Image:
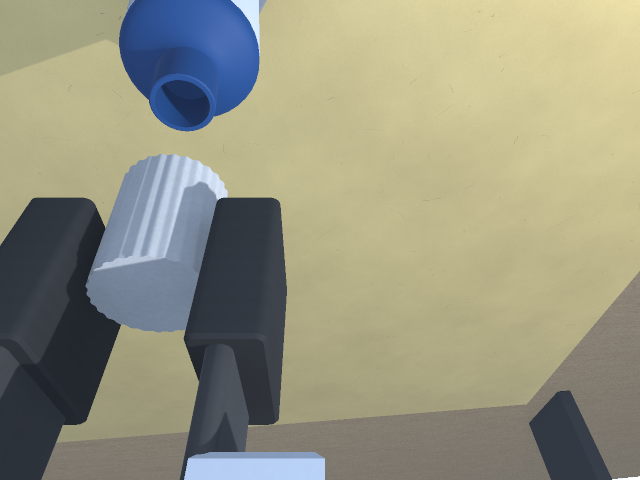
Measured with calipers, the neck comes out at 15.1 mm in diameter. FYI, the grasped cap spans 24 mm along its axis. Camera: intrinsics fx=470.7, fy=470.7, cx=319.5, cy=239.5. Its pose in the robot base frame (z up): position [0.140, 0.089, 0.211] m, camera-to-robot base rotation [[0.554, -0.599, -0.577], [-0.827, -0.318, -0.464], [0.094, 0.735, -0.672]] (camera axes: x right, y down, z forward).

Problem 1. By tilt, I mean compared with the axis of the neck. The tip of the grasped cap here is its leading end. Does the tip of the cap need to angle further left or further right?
Further left
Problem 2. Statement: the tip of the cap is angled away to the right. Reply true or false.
true
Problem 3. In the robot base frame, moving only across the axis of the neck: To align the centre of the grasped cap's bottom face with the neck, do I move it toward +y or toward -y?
+y
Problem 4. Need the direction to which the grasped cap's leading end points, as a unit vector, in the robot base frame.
[0.00, -0.04, -1.00]
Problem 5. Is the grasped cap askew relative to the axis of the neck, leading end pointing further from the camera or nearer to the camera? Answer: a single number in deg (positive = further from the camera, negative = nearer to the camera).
+1
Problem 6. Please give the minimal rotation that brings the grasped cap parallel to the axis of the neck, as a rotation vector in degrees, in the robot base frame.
[2, 0, 0]
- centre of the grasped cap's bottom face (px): (176, 195)
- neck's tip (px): (182, 104)
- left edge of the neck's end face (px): (148, 96)
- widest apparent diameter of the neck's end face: 69 px
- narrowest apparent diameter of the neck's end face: 55 px
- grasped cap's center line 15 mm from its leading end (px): (163, 255)
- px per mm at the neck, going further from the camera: 3.7
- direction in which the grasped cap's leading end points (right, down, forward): [-0.06, -0.72, 0.69]
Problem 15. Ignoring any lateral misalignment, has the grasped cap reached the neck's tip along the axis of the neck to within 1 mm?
no
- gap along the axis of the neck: 31.2 mm
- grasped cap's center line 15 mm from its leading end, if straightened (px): (166, 256)
